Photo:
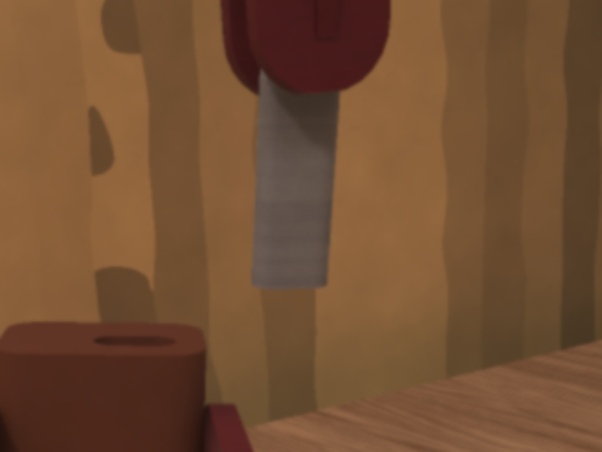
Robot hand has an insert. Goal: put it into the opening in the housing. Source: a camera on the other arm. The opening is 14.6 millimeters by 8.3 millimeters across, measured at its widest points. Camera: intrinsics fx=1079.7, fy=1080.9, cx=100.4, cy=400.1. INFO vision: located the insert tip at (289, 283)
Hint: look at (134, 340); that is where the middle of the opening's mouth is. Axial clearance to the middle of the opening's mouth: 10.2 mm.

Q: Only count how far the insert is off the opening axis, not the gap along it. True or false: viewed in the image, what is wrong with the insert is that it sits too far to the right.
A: True
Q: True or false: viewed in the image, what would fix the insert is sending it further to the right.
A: False
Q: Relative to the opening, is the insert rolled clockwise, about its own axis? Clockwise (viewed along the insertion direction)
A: no
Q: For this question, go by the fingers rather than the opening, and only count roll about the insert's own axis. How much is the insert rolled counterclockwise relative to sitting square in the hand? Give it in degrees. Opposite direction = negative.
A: -6
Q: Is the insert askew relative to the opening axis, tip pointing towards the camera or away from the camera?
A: away
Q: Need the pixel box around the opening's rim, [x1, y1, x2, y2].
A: [93, 335, 176, 346]
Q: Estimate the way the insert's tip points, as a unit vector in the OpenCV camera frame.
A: [0.01, 0.94, 0.35]
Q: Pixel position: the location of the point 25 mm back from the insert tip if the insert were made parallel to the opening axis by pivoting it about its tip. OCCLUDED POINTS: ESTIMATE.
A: (296, 135)
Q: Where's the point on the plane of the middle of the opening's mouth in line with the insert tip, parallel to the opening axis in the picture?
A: (286, 341)
